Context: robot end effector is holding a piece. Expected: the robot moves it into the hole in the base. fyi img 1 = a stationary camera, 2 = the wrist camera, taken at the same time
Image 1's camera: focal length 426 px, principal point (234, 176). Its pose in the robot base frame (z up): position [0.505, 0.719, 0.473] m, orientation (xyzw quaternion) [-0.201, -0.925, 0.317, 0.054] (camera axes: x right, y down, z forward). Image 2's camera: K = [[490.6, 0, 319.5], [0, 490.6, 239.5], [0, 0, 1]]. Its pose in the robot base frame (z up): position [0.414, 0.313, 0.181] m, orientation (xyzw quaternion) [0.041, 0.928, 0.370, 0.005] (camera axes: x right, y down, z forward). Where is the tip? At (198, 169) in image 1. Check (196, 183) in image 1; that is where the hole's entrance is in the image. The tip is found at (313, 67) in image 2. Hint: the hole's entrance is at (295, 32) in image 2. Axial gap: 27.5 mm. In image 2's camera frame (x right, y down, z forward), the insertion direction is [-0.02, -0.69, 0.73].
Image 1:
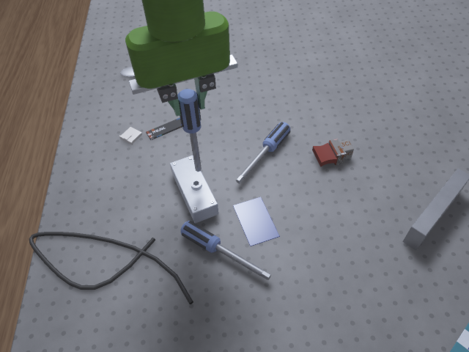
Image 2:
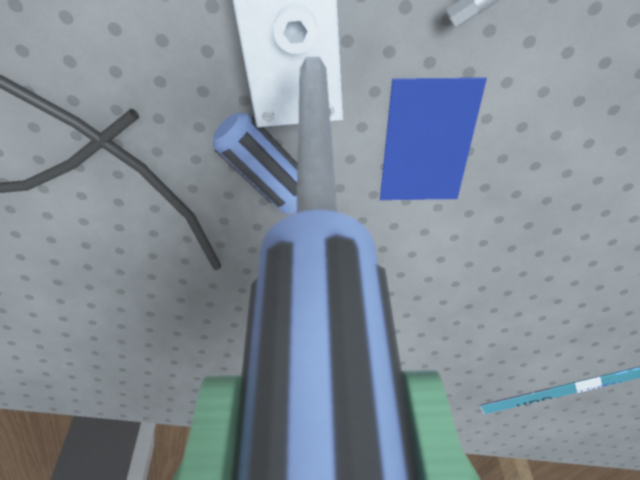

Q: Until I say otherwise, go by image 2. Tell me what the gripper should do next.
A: Turn the piece 4 degrees counterclockwise, as seen from its rear end. Move the piece 0.0058 m left. Then guide it straight in.
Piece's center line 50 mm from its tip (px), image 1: (194, 144)
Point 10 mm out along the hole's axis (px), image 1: (195, 178)
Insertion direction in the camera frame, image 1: [0.03, 0.61, 0.79]
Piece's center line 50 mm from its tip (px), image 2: (315, 160)
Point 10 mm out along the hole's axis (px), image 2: (295, 43)
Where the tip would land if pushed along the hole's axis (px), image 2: (312, 33)
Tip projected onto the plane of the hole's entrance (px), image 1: (200, 182)
